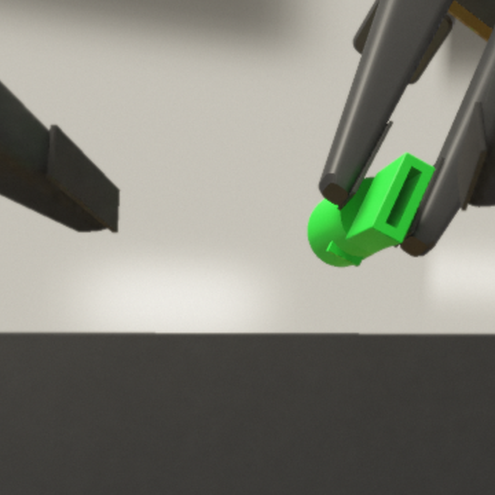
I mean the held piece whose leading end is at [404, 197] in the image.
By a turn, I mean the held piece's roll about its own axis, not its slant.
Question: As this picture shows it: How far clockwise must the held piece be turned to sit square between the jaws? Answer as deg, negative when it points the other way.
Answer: 6
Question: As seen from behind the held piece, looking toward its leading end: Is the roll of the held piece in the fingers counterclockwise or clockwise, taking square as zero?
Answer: Clockwise
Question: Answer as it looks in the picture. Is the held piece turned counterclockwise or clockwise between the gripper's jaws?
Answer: Counterclockwise
